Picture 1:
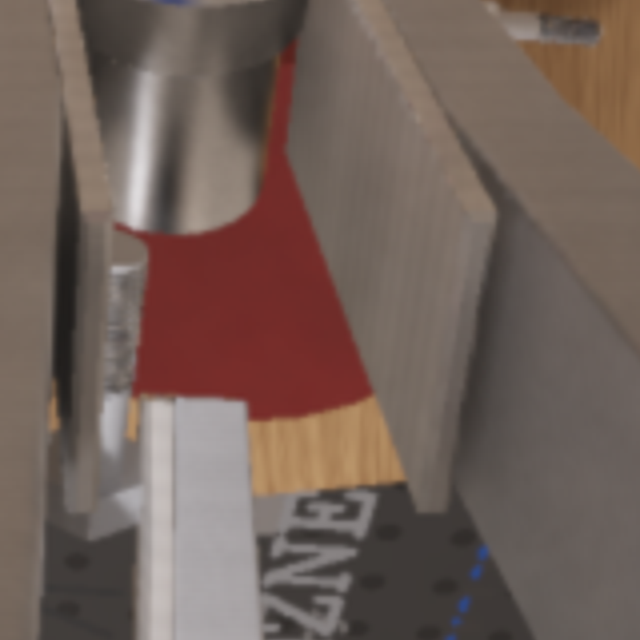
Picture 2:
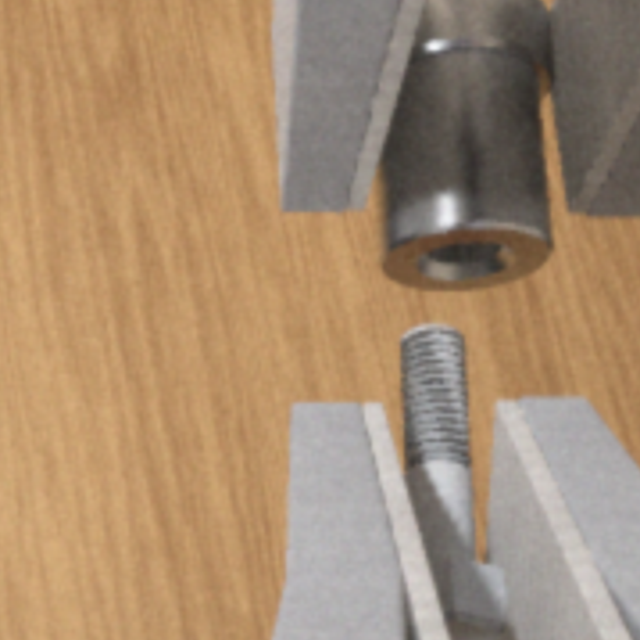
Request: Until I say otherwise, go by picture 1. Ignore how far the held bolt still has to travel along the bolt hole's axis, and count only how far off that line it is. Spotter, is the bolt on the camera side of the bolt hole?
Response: Yes

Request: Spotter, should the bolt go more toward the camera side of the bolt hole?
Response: No

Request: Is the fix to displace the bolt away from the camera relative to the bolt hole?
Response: Yes

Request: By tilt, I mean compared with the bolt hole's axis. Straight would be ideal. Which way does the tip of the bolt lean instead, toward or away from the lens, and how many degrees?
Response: Away from the lens, 10°

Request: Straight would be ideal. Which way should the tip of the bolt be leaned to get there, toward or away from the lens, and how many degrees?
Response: Toward the lens, 10°

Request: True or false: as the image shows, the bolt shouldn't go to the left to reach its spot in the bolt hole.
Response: True

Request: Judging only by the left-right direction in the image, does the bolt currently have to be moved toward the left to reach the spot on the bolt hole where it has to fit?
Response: No
